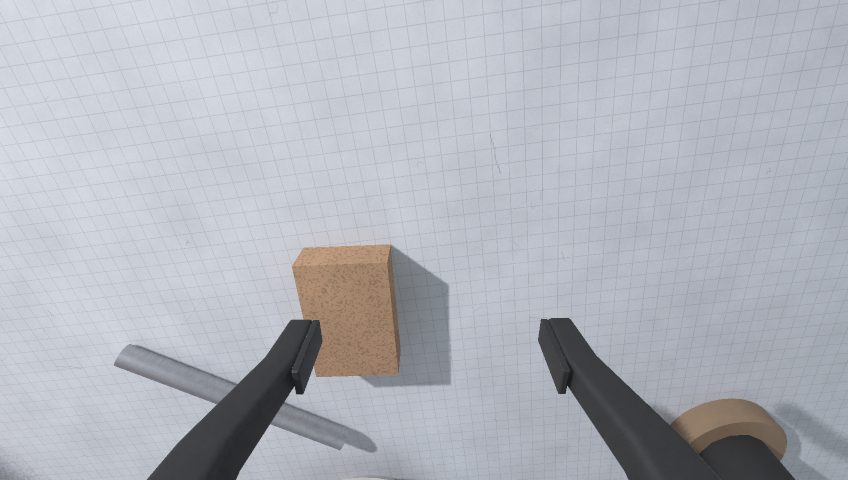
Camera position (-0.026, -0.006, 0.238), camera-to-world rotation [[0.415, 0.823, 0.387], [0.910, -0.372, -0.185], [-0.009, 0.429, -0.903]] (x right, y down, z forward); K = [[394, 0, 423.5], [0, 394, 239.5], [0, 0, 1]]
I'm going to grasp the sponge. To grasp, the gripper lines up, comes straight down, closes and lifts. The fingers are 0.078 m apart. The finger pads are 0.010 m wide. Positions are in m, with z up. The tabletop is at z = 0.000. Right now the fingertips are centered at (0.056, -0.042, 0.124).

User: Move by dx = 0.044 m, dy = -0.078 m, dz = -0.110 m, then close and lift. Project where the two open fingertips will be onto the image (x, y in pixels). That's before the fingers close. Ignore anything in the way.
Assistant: (296, 313) and (408, 312)

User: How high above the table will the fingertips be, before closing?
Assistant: 0.014 m

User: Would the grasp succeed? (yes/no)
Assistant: yes

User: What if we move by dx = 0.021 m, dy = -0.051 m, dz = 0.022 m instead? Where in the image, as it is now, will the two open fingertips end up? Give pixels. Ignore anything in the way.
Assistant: (212, 460) and (433, 460)

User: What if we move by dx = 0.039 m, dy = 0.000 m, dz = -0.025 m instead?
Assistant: (379, 359) and (551, 358)
